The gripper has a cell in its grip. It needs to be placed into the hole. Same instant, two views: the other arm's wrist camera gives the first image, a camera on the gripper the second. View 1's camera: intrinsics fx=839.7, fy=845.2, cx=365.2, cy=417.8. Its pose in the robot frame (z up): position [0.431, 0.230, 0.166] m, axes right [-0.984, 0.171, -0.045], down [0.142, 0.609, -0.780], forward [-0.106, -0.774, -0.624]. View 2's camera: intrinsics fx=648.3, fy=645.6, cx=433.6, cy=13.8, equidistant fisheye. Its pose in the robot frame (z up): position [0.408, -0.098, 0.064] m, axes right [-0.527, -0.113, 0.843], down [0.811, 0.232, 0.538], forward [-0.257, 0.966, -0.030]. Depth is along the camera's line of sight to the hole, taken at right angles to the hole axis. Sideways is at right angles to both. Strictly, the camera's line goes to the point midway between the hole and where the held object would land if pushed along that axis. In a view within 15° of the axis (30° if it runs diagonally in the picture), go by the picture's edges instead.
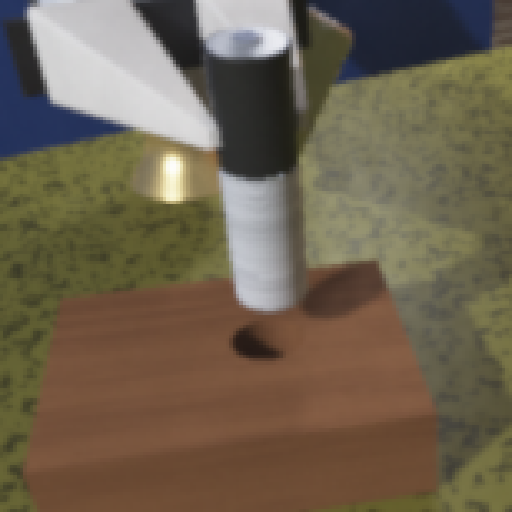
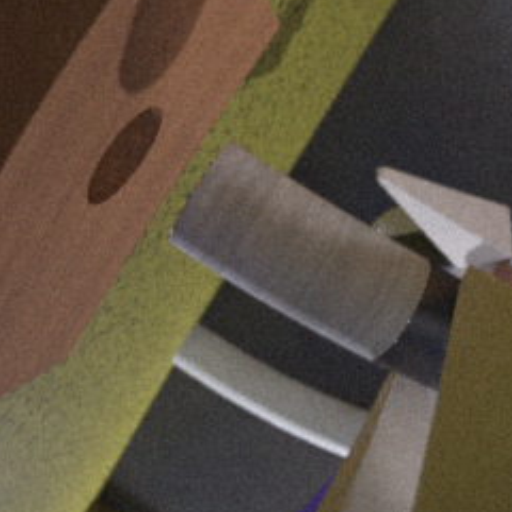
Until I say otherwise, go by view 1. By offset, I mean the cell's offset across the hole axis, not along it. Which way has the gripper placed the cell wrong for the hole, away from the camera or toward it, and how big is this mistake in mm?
Away from the camera, 2.2 mm.

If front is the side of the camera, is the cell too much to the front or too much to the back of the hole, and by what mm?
Too much to the back, 2.2 mm.

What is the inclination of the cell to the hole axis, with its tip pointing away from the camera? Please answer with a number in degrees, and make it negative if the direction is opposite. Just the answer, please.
6

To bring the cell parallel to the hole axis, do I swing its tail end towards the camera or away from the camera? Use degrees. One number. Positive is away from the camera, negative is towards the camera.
6

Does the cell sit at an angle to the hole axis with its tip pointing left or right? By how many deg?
Left, 1 degree

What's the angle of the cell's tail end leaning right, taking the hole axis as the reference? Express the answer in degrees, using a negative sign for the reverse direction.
1
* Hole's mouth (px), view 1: [267, 339]
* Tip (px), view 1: [272, 290]
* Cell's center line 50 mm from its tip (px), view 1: [255, 124]
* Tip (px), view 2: [198, 190]
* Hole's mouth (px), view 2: [125, 156]
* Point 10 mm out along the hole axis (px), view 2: [169, 189]
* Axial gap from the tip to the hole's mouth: 15.0 mm
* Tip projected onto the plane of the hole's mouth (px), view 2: [131, 140]
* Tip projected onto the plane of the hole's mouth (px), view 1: [278, 333]
